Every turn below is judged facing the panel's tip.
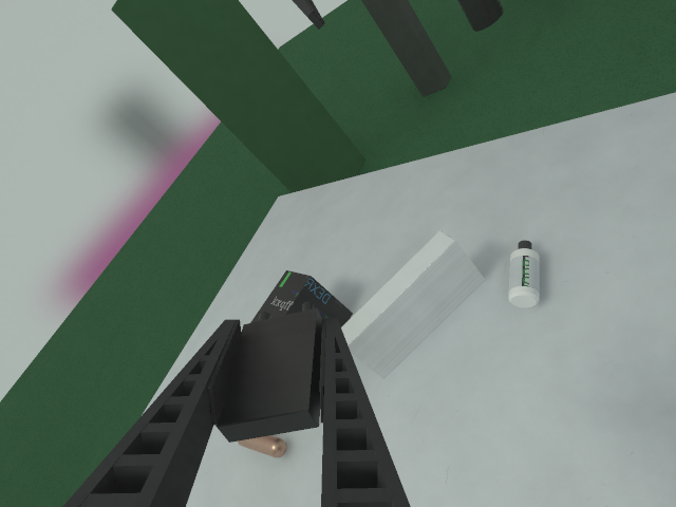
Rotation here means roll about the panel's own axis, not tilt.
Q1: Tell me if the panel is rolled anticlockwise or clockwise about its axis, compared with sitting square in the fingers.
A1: clockwise
